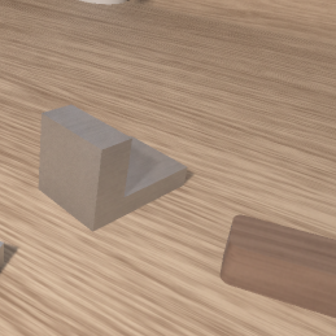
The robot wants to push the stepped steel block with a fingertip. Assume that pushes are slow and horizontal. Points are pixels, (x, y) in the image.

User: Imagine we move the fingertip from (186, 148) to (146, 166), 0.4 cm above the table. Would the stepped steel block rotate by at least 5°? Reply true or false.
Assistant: false
